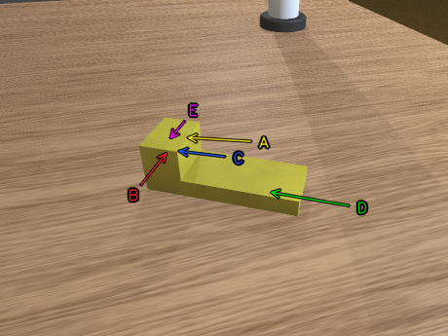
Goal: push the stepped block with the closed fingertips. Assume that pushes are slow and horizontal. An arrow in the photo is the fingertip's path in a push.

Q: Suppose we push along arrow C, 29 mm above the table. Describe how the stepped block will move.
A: It slides along with almost no turn.
